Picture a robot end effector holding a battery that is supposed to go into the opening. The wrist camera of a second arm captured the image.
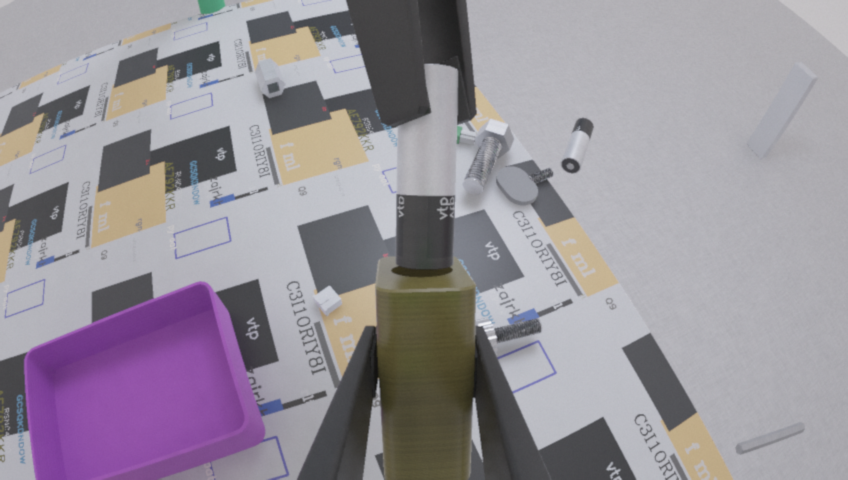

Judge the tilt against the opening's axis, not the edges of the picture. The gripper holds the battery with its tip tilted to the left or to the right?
The tip is tilted to the left.
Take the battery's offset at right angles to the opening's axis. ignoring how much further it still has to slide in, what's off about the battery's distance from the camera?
it's too close
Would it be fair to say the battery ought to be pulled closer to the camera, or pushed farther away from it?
pushed
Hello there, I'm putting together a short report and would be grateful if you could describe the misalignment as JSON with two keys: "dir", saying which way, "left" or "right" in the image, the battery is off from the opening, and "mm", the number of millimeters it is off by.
{"dir": "right", "mm": 1}
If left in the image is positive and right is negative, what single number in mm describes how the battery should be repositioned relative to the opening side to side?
+1 mm
